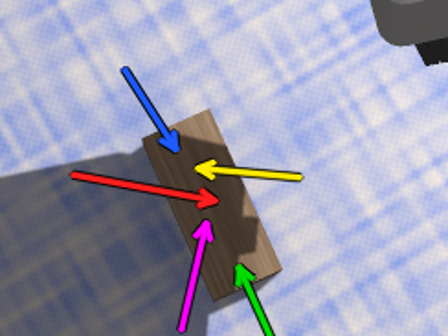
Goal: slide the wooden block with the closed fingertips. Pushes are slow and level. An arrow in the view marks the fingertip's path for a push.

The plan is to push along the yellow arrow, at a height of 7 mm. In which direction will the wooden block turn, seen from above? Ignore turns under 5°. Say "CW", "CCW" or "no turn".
CCW
